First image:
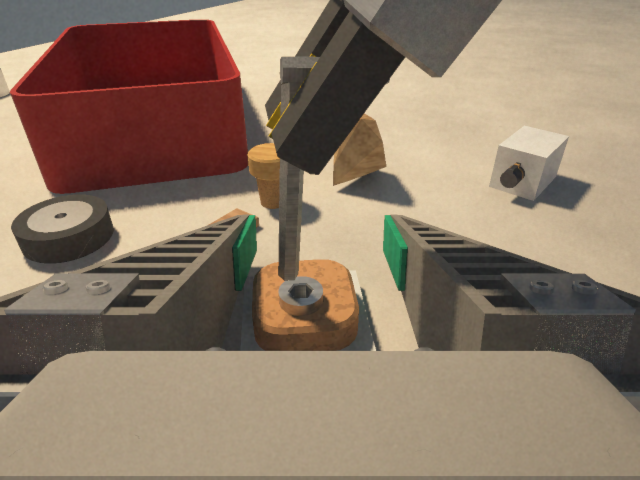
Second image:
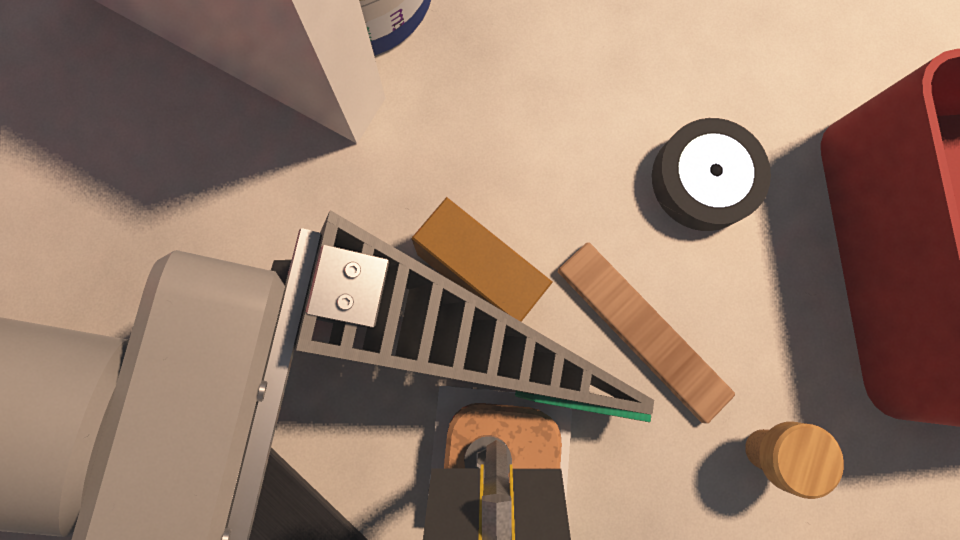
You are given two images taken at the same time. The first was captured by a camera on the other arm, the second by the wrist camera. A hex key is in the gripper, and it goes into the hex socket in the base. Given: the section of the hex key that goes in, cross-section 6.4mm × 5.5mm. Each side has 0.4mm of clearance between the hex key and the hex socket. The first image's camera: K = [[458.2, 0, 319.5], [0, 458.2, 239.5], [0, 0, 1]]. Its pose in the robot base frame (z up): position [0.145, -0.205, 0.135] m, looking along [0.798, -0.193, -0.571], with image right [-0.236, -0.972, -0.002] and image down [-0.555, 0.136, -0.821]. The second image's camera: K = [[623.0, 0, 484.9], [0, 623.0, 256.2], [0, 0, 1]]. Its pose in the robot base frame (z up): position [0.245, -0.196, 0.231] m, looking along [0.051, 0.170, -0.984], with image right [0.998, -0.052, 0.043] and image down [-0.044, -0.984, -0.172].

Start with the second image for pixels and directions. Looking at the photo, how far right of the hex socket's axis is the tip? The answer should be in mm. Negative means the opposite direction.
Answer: +2.1
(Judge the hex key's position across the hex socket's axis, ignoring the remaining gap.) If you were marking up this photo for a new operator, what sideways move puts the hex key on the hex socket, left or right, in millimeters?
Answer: Left, 2.1 mm
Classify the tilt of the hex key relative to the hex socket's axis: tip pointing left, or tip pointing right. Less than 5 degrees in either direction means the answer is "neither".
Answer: neither
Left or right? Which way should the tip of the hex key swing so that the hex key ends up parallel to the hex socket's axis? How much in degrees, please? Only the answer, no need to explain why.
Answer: left, 3.4 degrees
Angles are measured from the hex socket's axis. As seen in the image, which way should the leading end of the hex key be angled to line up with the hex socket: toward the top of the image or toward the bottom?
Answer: bottom
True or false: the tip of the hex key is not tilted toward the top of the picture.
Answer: False
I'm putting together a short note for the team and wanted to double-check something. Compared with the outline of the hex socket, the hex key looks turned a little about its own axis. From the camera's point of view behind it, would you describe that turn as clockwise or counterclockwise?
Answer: Counterclockwise
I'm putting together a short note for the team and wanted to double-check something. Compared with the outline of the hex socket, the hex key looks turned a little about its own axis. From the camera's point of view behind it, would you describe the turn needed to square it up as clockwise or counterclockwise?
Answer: Clockwise
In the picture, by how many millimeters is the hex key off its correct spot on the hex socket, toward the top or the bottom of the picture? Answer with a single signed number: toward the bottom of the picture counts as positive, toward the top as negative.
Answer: -3.5 mm
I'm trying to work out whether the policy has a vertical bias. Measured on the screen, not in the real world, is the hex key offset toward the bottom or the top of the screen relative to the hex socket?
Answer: Top
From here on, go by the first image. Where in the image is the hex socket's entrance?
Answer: (300, 290)
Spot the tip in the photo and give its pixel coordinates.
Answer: (288, 275)
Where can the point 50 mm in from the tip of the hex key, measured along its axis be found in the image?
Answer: (293, 123)
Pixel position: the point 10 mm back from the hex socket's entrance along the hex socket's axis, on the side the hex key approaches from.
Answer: (300, 265)
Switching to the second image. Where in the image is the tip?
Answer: (496, 451)
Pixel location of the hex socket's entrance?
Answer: (488, 461)
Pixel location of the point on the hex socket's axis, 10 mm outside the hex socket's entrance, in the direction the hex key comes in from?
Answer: (489, 466)
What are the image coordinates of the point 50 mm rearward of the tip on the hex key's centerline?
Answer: (496, 497)
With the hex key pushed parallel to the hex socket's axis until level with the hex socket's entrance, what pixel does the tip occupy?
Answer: (495, 448)
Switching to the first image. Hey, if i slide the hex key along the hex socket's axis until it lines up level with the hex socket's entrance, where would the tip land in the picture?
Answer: (288, 287)
